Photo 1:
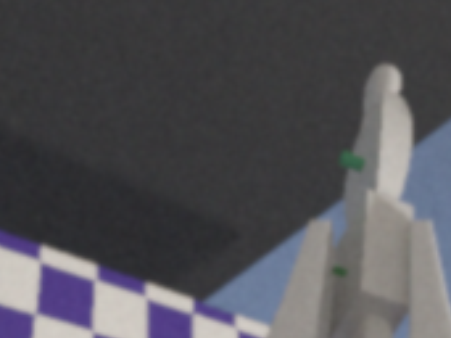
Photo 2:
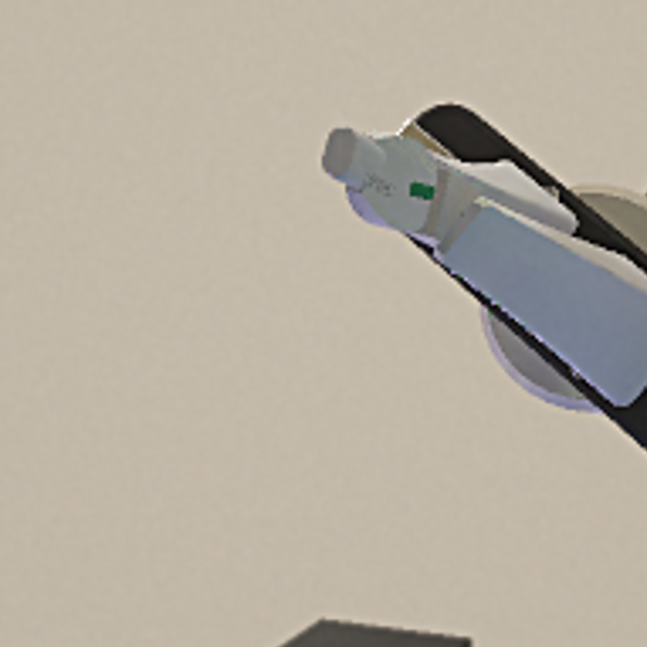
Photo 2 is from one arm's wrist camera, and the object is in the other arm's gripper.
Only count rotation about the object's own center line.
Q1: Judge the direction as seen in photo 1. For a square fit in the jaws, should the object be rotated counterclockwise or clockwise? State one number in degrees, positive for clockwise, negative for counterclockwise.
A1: -26
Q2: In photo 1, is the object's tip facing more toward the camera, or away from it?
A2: away
